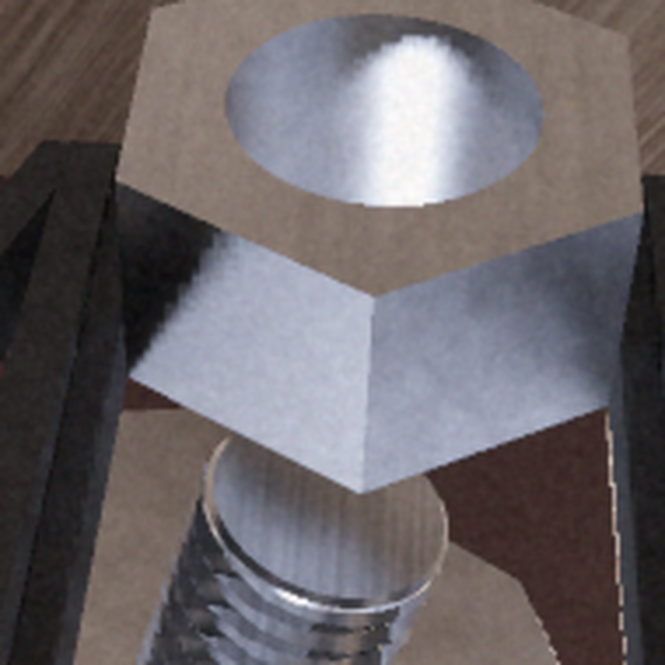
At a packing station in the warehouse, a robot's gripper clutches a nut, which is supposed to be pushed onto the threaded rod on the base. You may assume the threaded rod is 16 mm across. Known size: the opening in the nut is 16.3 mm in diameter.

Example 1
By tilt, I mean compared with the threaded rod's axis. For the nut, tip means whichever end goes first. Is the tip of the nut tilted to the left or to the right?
The tip is tilted to the right.

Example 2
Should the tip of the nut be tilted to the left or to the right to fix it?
The tip should be tilted to the left.

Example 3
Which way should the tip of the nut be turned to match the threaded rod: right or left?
Left

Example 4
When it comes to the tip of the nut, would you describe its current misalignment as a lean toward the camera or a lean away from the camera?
Away

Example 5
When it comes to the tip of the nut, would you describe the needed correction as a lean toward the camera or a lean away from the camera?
Toward

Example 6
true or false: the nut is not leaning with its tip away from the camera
false

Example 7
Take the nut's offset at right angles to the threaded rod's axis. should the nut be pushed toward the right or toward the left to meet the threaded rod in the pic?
toward the right

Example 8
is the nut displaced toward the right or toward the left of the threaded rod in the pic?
toward the left

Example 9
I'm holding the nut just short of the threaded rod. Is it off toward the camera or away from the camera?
It's off away from the camera.
